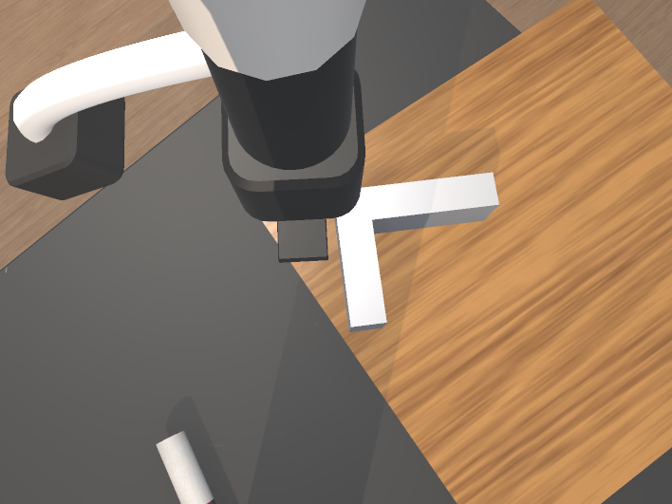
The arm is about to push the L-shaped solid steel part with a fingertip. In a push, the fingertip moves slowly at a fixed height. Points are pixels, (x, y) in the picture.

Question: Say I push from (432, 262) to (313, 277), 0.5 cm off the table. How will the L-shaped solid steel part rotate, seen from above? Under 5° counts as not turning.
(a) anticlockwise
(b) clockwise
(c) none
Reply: b
